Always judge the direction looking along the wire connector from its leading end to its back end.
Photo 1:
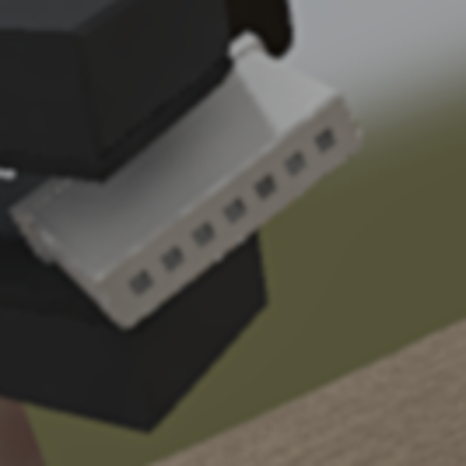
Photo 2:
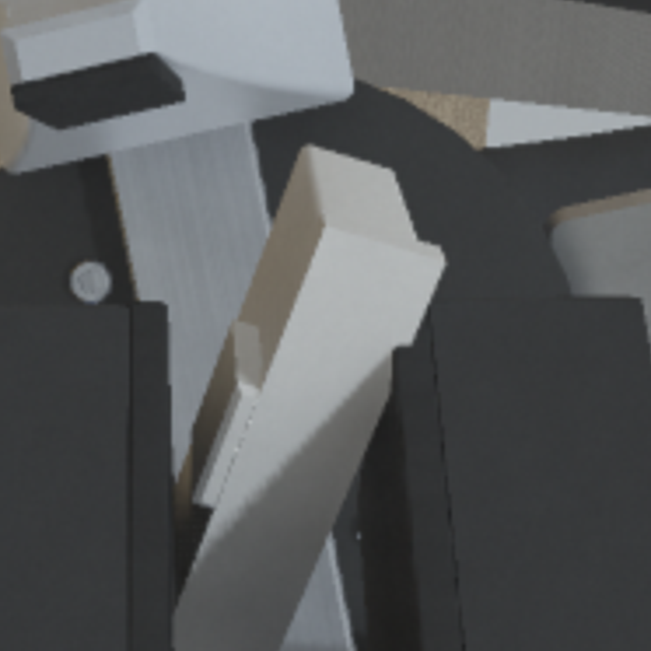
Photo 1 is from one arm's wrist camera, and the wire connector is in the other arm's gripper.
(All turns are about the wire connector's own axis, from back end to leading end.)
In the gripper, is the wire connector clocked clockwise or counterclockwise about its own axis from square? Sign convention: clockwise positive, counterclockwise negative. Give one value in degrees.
-19
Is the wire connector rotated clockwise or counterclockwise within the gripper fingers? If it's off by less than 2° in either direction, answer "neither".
Counterclockwise
